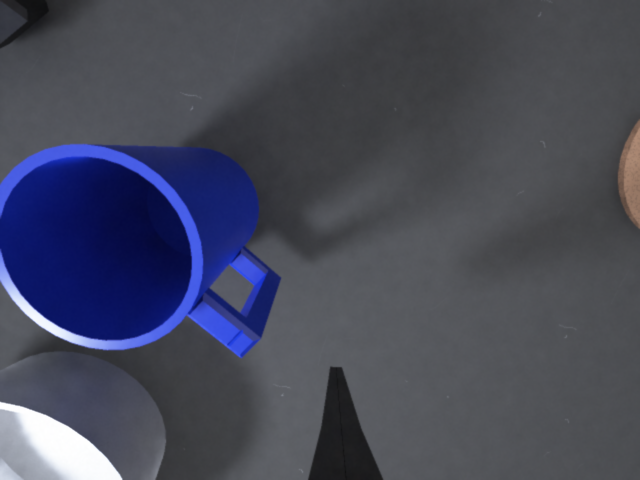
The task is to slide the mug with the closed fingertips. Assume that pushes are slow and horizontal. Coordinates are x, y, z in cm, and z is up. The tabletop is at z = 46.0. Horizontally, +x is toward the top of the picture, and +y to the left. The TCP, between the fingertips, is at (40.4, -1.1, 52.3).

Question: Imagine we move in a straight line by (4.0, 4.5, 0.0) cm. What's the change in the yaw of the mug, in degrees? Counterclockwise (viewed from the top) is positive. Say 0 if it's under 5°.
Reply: 0

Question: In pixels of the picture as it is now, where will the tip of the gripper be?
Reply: (236, 299)

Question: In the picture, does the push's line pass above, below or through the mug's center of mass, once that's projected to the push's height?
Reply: Through it
